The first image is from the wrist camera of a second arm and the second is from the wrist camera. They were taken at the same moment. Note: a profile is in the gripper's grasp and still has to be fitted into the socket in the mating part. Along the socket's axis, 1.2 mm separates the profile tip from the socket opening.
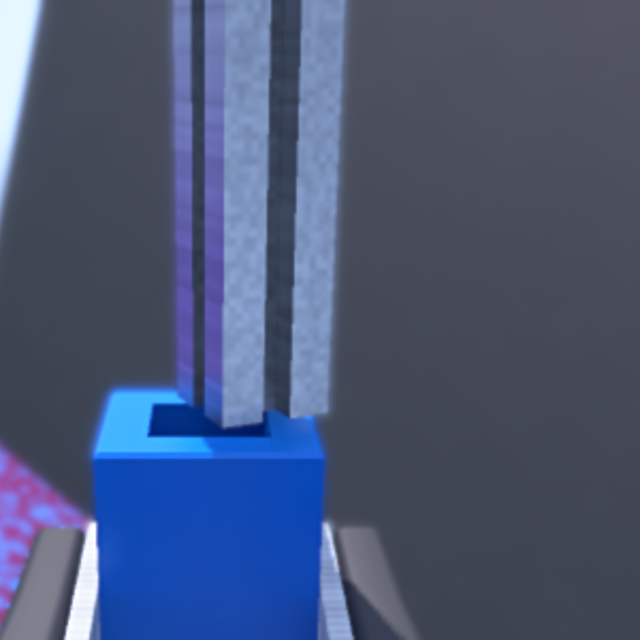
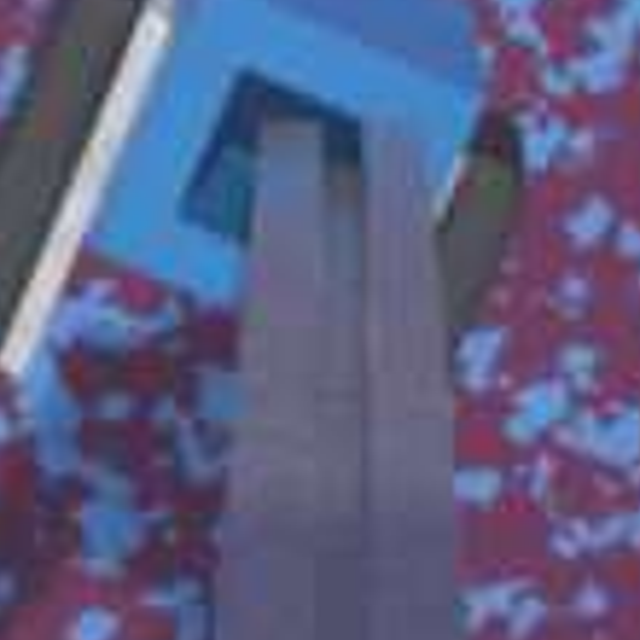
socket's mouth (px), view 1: (209, 419)
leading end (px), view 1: (250, 404)
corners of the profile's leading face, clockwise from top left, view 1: (177, 396), (275, 384), (328, 413), (222, 427)
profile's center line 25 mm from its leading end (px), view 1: (255, 103)
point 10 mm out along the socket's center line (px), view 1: (209, 306)
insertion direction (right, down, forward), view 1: [0.00, 0.92, 0.39]
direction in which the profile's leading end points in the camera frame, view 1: [0.00, 0.92, 0.40]
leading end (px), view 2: (342, 201)
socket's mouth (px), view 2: (285, 176)
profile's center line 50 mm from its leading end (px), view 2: (341, 499)
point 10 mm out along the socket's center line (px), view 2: (283, 222)
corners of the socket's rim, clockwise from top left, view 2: (240, 64), (397, 135), (328, 285), (174, 218)
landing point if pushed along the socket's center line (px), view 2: (342, 195)
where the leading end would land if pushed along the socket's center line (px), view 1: (250, 418)
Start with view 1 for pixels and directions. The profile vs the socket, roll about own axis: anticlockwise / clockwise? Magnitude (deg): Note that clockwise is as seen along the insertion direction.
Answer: anticlockwise, 24°
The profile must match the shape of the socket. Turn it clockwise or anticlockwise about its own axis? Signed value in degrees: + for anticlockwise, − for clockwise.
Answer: -24
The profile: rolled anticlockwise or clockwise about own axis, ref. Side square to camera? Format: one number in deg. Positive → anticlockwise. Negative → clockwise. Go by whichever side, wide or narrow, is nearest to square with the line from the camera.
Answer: 26
